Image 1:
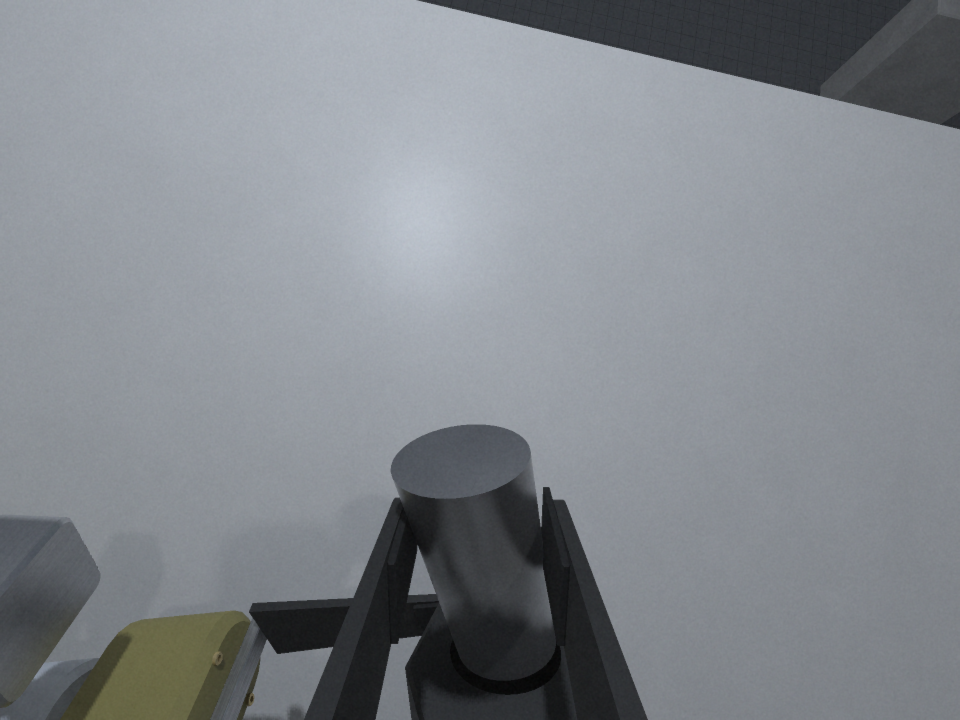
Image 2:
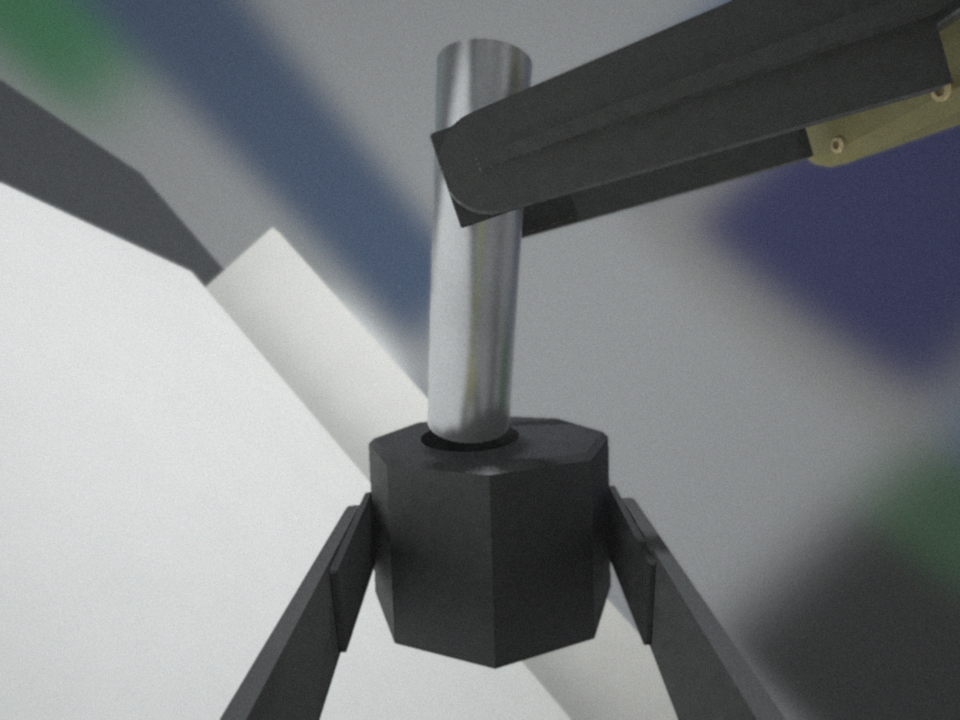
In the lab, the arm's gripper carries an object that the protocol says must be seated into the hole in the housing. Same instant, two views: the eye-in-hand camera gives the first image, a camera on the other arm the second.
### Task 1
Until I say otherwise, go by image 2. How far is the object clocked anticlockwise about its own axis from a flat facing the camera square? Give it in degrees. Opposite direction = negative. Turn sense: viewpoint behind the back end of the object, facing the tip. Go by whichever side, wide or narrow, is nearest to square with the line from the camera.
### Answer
-1
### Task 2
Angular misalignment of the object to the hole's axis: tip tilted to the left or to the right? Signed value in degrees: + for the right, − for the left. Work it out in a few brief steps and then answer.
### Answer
Tip at (468, 420)
50 mm back along its center line: (476, 247)
If it were straight, that would be at (463, 249)
The difference has a component of 13.0 px to the right
At about 3.54 px/mm, that's 13.0 / 3.54 = 3.7 mm
Its back end leans asin(3.7 / 50) = 4° that way, so its tip points to the left
So: -4
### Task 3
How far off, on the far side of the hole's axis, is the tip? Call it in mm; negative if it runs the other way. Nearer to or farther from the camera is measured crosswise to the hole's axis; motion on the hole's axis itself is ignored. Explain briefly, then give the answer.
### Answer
Image 2: tip at (468, 420), hole at (470, 435)
Image 1: tip at (506, 643), hole at (505, 650)
Let g be the gap along the axis, d the offset away from image 2's camera, and s the offset to the right in image 2
s ≈ -0.3 mm
In image 2 it looks 4.4 mm out along the axis: 0.98 g + 0.21 d = 4.4
In image 1 it looks 0.1 mm across the axis (right is positive): 0.99 d + 0.14 s = 0.1
Solving: g = 4.5 mm, d = 0.1 mm
So: 0.1
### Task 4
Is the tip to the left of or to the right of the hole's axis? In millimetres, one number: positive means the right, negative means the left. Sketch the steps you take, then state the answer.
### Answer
Tip at (468, 420), hole at (470, 435)
Gap along the axis ≈ 4.5 mm
Pushed straight in, it lands at (469, 435)
Its miss has a component of 0.9 px to the left
Scale that way ≈ 3.37 px/mm
Offset = 0.9 / 3.37 = 0.3 mm
So: -0.3
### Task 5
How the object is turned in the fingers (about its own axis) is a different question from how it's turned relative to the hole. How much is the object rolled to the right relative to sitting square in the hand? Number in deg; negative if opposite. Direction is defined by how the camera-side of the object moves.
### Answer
0
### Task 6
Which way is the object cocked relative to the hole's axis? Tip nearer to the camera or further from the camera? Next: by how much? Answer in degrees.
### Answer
9° further
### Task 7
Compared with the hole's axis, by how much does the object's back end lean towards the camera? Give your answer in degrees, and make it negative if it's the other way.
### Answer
9
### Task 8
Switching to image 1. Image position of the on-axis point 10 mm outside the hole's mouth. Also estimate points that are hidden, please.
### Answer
(506, 634)
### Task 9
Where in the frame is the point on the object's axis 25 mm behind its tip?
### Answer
(497, 606)
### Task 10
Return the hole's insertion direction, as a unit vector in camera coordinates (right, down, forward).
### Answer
[-0.01, 0.86, 0.51]
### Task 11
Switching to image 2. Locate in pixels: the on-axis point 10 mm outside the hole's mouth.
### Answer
(469, 401)
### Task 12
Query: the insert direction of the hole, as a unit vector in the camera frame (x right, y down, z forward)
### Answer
[0.03, 1.00, 0.06]
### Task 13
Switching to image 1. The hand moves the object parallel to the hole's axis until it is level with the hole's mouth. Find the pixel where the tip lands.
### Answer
(505, 650)
